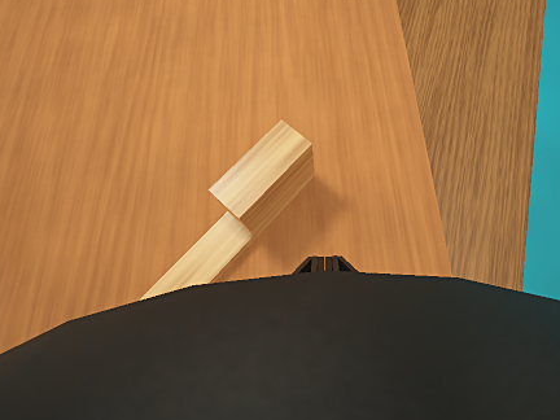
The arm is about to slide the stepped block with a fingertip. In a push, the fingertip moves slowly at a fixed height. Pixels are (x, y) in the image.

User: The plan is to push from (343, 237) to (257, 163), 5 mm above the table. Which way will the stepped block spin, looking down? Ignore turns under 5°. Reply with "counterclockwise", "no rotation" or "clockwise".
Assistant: counterclockwise
